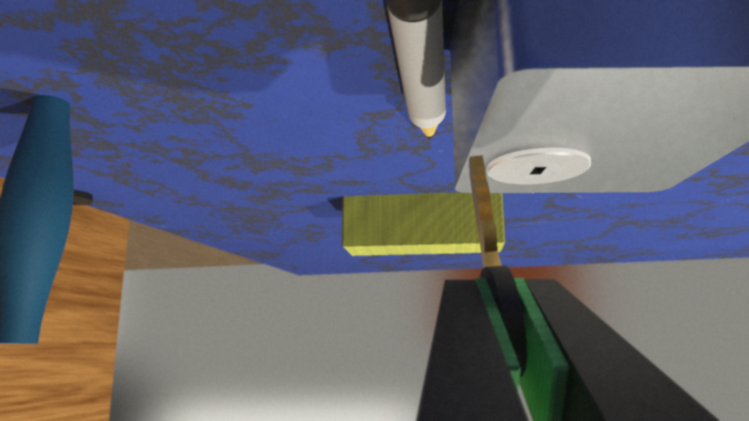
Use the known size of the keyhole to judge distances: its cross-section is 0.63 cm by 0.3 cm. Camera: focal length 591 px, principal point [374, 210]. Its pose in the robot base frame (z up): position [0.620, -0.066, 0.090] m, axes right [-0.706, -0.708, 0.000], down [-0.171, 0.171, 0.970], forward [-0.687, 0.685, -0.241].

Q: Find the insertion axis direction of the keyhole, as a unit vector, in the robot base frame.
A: [0.00, 0.00, -1.00]

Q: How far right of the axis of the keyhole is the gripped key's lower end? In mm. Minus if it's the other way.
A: -14

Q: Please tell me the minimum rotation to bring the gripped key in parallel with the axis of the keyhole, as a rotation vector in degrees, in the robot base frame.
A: [-4, 4, 0]

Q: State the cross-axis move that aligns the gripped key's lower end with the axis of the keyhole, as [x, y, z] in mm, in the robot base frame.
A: [-24.3, -1.2, 0.0]

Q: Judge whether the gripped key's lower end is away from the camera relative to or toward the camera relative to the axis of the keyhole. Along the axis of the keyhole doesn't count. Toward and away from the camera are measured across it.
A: toward

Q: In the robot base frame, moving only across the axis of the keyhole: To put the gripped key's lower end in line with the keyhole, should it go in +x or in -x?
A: -x

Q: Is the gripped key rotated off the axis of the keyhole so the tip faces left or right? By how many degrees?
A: 6° left

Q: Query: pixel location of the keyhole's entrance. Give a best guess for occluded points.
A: [537, 170]

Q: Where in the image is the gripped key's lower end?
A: [475, 157]

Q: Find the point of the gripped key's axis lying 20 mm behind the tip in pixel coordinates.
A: [489, 248]

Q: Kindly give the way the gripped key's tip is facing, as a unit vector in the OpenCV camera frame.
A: [-0.11, -0.97, 0.24]

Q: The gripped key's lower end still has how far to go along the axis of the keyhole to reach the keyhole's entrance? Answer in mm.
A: 2 mm

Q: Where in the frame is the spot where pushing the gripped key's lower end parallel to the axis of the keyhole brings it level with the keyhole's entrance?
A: [475, 147]

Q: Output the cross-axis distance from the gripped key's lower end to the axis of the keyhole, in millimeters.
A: 24
